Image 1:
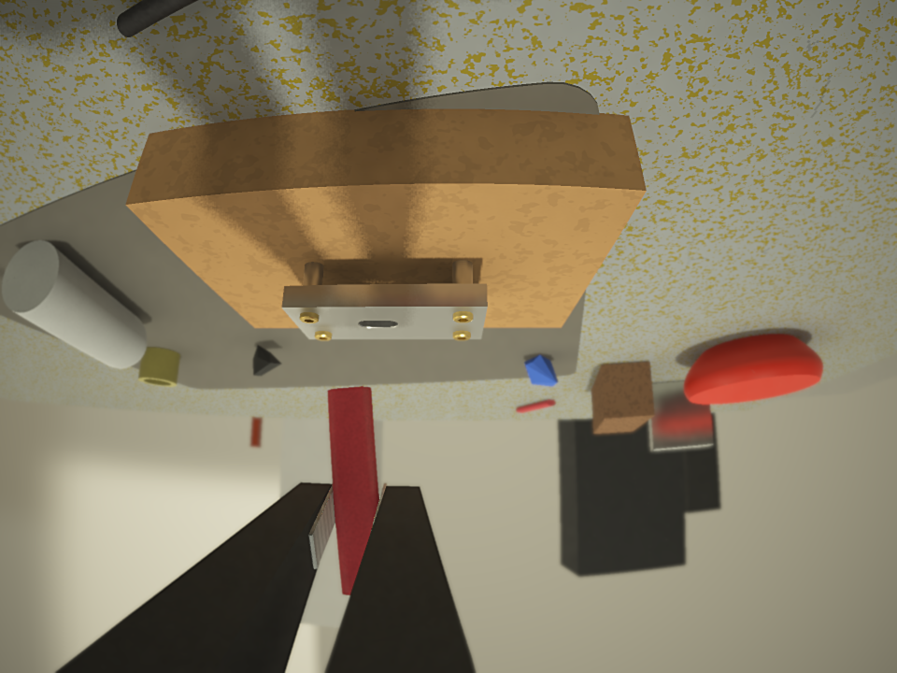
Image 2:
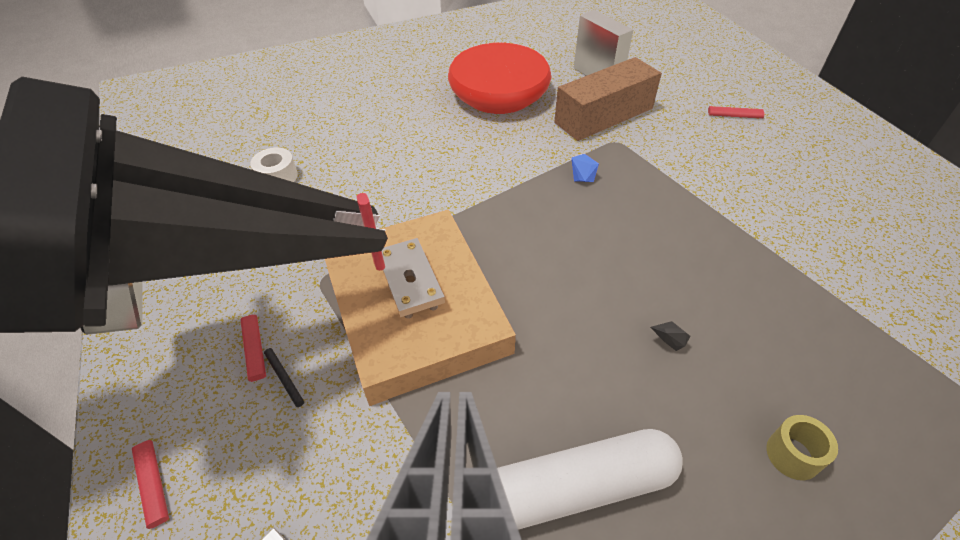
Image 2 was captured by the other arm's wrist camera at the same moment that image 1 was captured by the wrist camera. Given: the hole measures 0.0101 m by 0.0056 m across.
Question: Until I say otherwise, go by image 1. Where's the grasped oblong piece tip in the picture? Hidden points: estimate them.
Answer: [349, 389]

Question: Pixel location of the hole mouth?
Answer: [378, 324]

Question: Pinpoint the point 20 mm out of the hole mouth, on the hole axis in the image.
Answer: [375, 402]

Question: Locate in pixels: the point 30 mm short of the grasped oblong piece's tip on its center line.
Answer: [359, 530]

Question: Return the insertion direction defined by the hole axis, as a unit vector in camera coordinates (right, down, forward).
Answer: [0.00, -0.96, 0.30]

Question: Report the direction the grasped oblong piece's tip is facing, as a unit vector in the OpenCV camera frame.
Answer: [-0.10, -0.95, 0.30]

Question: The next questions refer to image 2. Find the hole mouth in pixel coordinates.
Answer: [409, 275]

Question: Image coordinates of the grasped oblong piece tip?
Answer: [379, 264]

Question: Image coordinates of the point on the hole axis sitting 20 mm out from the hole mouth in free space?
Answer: [405, 251]

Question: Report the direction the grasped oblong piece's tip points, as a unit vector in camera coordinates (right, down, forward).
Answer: [0.06, 0.71, 0.70]

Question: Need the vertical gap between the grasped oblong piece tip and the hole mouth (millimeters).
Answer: 20 mm

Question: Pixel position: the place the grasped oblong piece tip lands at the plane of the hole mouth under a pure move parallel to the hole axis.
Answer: [384, 288]

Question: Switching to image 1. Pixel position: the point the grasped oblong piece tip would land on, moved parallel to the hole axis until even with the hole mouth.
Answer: [354, 302]

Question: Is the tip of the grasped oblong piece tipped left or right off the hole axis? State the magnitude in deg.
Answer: Left, 5°

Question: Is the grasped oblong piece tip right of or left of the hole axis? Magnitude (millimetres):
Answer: Left, 6 mm

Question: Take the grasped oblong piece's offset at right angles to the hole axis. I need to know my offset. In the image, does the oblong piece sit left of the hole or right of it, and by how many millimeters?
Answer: Left of it, 6 mm

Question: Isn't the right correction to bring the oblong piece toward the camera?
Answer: No

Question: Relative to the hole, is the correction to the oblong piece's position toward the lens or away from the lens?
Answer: Away from the lens

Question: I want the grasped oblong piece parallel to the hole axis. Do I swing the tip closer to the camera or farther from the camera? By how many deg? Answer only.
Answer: Closer, 1°

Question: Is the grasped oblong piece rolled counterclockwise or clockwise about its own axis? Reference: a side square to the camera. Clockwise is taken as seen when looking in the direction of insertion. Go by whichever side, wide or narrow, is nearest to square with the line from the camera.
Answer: Counterclockwise
